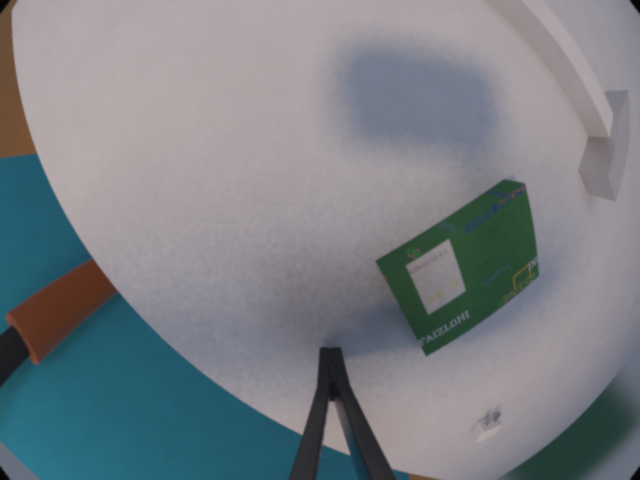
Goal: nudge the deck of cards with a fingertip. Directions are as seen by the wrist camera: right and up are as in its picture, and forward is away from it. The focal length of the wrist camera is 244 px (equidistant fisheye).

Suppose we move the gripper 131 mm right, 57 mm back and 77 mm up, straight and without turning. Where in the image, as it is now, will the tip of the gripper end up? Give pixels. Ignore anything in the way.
[583, 223]

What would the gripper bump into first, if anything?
The deck of cards

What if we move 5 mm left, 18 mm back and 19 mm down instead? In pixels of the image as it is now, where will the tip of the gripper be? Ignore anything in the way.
[321, 401]
